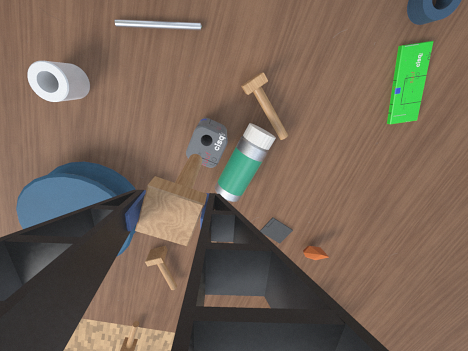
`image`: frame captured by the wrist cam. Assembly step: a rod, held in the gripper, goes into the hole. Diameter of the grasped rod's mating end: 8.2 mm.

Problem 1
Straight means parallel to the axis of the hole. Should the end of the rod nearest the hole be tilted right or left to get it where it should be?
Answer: left
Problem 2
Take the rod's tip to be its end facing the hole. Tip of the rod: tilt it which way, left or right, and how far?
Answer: 2° to the left
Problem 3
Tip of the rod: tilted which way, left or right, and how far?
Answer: 2° to the right
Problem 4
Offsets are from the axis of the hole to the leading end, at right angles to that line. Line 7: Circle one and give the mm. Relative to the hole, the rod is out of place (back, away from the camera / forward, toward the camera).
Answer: Back, away from the camera, 1.8 mm
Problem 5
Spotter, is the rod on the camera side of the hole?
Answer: No
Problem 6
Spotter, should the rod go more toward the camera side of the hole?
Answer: Yes
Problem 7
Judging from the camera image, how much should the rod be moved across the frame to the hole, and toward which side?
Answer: 3.1 mm toward the right
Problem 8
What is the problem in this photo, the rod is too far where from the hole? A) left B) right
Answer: A
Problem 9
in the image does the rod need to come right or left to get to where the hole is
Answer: right
